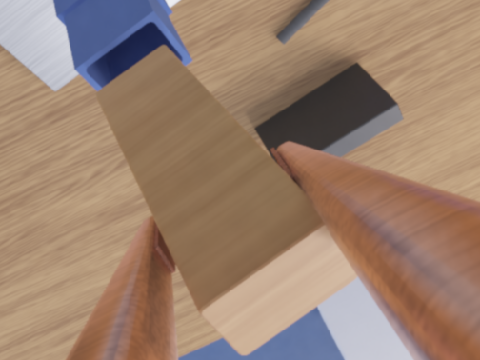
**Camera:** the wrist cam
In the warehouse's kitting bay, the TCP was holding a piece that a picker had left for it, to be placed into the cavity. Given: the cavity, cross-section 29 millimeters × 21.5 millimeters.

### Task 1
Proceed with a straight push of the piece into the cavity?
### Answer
Not yet. Swing the piece's rear end 7° to the left and 9° away from the viewer, pivoting on its leading end. Twist it 6° anticlockwise, as seen from its rear end. Then push it straight in.

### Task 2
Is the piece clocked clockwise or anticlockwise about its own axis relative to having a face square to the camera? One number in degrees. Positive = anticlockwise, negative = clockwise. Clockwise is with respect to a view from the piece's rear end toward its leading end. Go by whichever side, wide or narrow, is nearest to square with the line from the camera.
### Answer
1
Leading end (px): (145, 90)
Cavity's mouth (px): (135, 65)
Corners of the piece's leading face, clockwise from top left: (93, 93), (164, 42), (193, 87), (126, 135)
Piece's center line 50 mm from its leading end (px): (204, 177)
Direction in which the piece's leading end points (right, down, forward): [-0.32, -0.47, 0.82]
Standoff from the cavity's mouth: 15.3 mm
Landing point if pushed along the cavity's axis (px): (135, 64)
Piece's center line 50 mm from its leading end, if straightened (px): (189, 207)
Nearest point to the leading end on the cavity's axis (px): (145, 90)
